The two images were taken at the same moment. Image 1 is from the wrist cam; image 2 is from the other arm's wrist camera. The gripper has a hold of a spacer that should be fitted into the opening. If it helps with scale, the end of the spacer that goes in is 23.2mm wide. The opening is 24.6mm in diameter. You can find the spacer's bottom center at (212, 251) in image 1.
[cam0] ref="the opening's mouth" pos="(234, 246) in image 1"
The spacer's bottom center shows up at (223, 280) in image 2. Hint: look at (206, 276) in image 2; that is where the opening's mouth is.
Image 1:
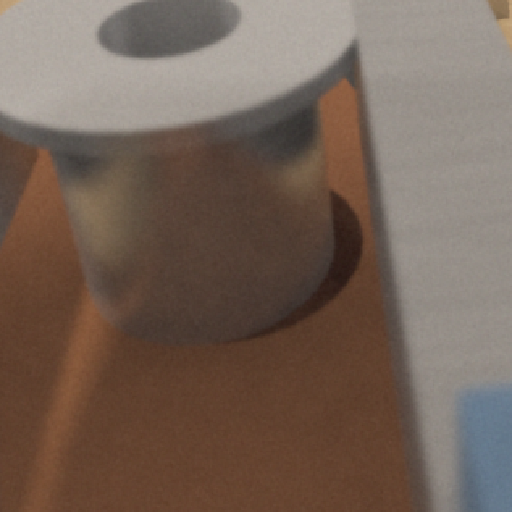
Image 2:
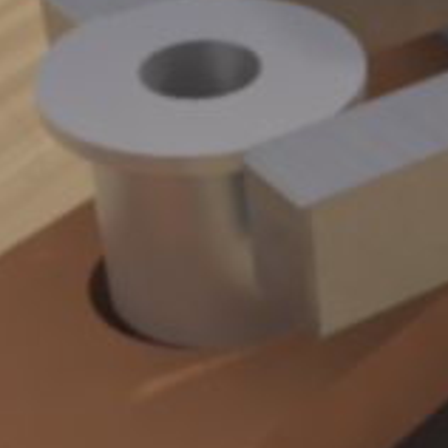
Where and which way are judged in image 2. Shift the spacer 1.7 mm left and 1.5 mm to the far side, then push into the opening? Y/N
Yes. It's already straight, so go ahead.

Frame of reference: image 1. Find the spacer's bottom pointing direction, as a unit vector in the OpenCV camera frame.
[0.07, 0.87, 0.50]

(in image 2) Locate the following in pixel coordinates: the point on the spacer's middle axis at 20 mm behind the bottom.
(204, 108)

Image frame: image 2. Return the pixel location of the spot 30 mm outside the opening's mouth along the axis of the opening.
(171, 10)

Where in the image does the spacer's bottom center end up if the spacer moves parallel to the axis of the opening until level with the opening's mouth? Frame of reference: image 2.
(223, 282)

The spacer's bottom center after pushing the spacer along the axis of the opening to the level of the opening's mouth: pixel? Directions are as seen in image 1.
(212, 254)

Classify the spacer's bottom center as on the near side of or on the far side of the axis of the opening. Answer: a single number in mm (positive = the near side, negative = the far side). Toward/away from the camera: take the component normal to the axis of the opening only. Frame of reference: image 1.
0.5

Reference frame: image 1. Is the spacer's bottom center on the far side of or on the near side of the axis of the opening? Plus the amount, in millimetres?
near side, 0.5 mm
